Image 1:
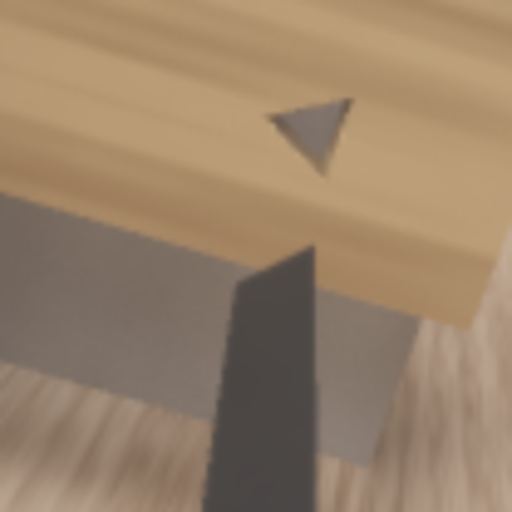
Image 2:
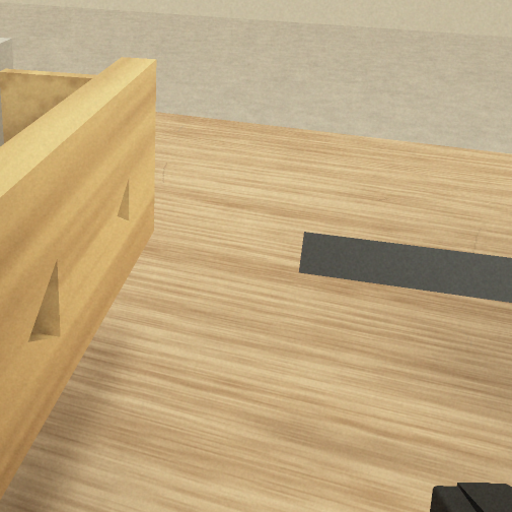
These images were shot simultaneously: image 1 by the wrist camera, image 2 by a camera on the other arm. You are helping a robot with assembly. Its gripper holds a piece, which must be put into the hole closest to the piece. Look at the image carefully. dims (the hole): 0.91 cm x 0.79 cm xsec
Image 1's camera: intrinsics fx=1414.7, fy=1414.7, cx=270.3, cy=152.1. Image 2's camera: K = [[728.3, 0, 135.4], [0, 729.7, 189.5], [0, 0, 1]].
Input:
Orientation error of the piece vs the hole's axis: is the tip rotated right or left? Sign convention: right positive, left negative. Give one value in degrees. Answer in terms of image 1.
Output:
1
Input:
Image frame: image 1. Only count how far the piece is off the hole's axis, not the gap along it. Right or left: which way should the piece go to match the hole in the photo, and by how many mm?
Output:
Right, 3 mm
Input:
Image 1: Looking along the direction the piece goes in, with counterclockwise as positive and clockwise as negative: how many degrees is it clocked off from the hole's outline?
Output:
16°
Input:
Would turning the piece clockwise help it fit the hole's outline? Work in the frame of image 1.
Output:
Yes.
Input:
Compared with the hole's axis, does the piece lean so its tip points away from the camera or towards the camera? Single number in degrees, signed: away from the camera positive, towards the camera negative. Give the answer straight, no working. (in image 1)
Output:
1
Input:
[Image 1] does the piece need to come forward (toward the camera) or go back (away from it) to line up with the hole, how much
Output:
forward, 4 mm
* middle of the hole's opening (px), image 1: (314, 132)
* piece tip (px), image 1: (287, 285)
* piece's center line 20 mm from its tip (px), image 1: (282, 388)
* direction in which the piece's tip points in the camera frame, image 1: [0.03, -0.26, 0.97]
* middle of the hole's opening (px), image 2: (125, 204)
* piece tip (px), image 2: (301, 255)
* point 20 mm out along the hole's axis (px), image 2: (234, 216)
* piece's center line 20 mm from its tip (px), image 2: (424, 272)
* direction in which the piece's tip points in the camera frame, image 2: [-0.96, -0.11, 0.26]
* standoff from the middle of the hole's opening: 3.2 cm
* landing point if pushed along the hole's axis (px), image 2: (123, 233)
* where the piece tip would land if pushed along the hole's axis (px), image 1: (285, 175)
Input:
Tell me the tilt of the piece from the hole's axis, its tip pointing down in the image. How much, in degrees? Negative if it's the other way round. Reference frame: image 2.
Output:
-1
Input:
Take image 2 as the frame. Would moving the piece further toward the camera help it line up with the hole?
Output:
Yes
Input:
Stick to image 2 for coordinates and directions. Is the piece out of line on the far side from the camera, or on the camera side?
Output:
On the far side from the camera, 1 mm.
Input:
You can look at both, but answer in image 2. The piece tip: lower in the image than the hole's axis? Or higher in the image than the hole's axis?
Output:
lower
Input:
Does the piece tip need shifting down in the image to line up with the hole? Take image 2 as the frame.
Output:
no
